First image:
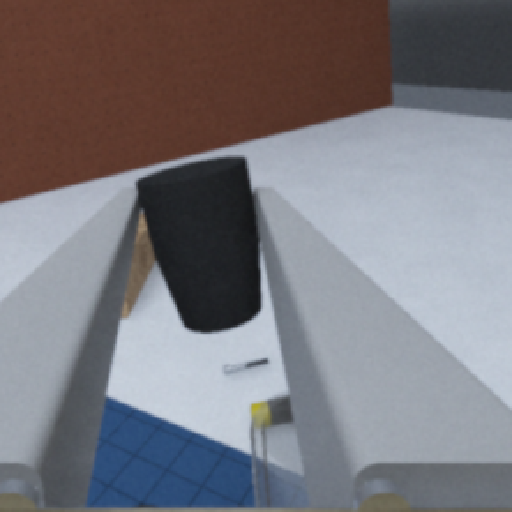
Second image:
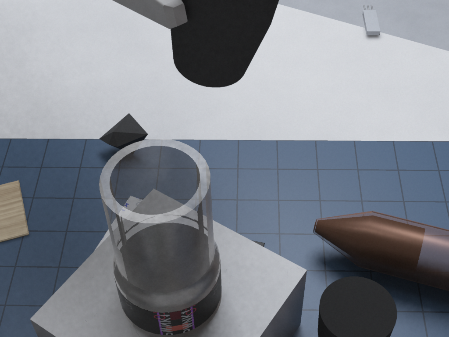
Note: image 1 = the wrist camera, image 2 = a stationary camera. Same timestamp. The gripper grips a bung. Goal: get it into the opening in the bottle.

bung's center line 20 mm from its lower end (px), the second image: [220, 9]

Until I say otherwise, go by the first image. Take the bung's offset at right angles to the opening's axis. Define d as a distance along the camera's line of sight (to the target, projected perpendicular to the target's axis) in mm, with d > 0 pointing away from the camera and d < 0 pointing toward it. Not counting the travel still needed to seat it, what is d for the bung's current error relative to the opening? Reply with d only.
-3
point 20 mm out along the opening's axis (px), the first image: [310, 368]
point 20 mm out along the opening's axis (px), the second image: [148, 137]

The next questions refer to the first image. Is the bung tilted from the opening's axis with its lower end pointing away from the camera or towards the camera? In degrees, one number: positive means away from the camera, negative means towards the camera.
-7

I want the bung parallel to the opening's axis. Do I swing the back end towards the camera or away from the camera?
towards

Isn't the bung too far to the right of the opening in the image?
No
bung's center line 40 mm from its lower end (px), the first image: [191, 171]
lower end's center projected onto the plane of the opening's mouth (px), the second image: [214, 149]
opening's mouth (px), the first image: [314, 432]
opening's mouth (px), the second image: [154, 178]

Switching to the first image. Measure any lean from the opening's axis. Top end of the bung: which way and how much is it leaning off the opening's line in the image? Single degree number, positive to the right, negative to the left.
-8°

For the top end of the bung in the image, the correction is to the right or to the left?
right
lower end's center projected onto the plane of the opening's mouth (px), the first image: [233, 441]
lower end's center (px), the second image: [210, 60]
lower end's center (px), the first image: [222, 313]
